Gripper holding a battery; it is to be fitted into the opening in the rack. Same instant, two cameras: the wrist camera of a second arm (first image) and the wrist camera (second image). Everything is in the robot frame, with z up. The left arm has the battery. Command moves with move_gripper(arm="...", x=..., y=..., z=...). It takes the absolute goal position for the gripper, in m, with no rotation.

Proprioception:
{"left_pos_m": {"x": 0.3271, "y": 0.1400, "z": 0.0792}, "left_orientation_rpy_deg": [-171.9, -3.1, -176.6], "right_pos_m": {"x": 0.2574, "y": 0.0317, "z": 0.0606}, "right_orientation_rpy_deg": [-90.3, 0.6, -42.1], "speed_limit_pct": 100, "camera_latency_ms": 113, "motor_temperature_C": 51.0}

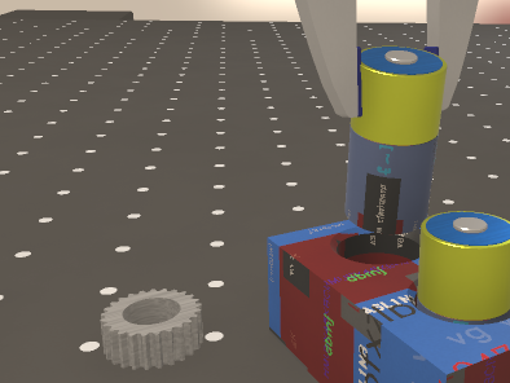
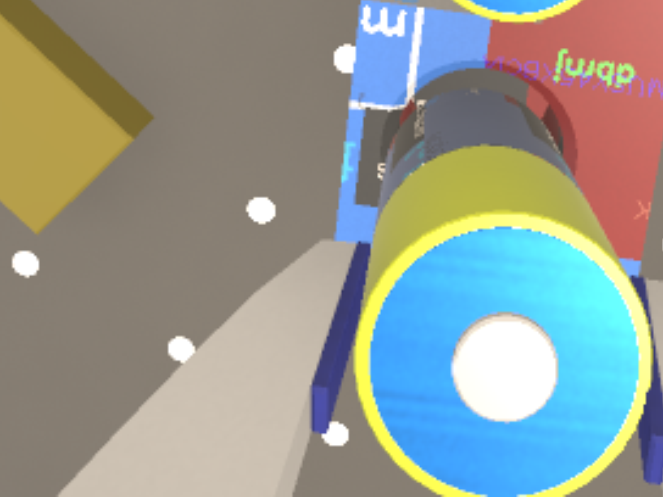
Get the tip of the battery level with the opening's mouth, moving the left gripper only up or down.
move_gripper(arm="left", x=0.3271, y=0.1400, z=0.0682)
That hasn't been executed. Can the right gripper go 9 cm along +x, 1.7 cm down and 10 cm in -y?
move_gripper(arm="right", x=0.3474, y=-0.0683, z=0.0436)
